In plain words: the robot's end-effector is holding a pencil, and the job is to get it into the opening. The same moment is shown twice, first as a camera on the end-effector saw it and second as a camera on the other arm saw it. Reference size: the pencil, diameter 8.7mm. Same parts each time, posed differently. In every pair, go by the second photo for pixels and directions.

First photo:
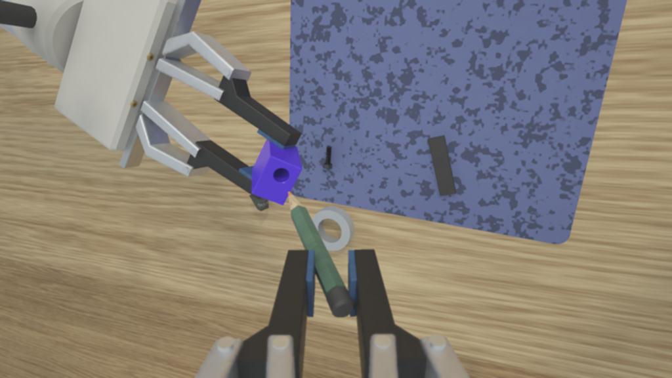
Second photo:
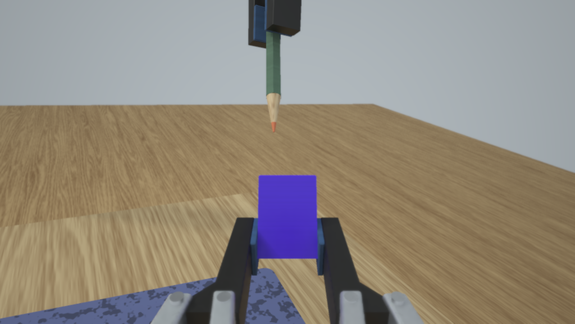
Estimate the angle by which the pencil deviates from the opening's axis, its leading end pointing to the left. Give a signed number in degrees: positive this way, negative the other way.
-1
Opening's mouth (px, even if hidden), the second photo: (278, 178)
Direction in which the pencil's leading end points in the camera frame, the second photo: [0.02, 0.93, -0.36]

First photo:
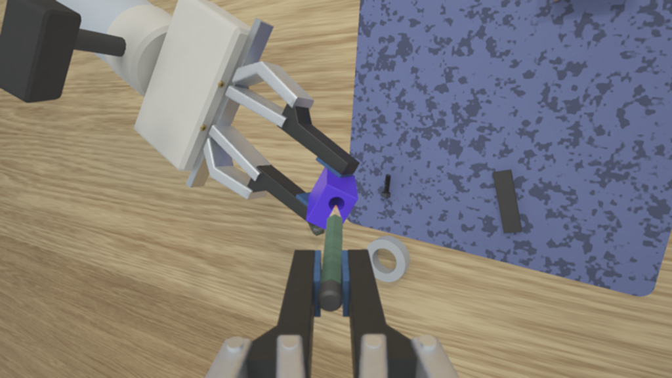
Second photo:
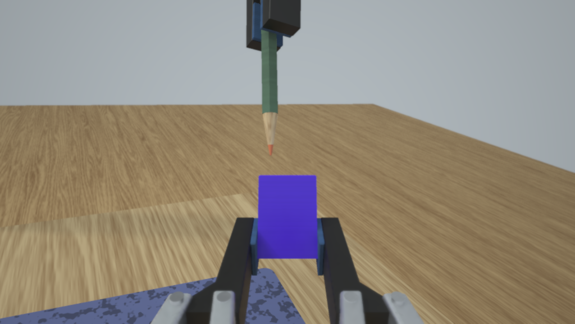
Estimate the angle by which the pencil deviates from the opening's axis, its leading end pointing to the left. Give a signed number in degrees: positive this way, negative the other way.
-1
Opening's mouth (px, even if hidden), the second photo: (278, 178)
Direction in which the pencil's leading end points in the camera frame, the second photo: [0.02, 0.99, -0.15]

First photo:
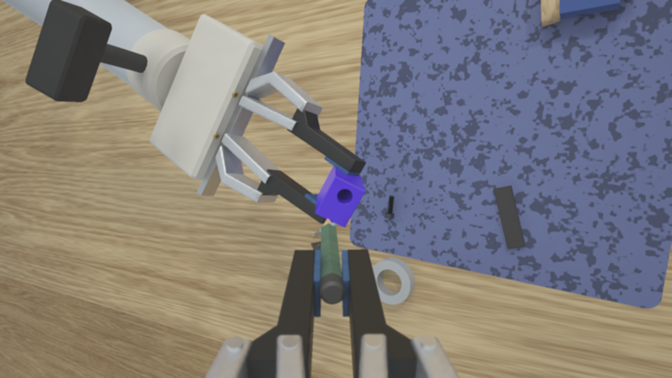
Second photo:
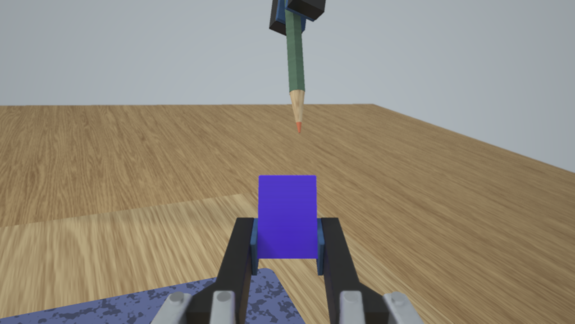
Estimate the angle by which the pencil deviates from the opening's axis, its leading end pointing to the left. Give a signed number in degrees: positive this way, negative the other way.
-3
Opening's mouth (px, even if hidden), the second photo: (278, 178)
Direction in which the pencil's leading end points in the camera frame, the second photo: [0.05, 0.98, -0.20]

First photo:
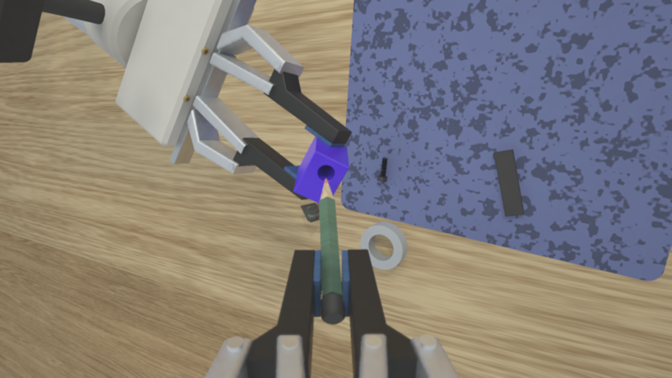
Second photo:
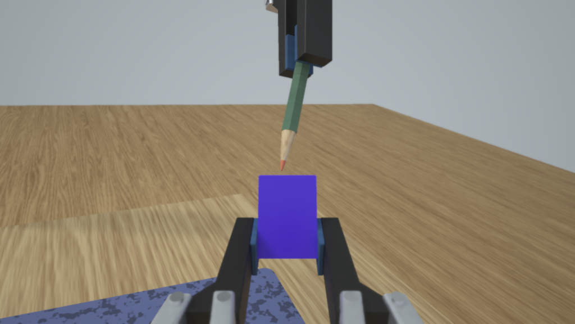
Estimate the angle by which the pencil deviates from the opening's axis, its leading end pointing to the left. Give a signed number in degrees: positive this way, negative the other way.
+11
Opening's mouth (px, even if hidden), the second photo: (278, 178)
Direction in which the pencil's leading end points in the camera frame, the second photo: [-0.18, 0.93, -0.33]

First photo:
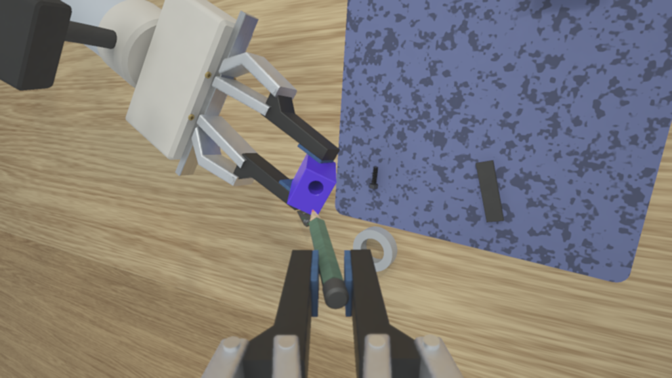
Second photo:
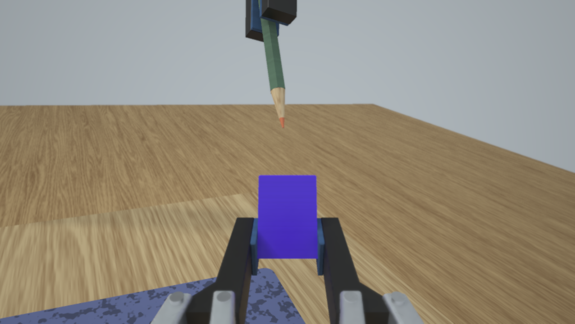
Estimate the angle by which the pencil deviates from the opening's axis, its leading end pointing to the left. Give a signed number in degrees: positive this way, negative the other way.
-8
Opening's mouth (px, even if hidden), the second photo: (278, 178)
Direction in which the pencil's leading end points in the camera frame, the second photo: [0.14, 0.95, -0.28]
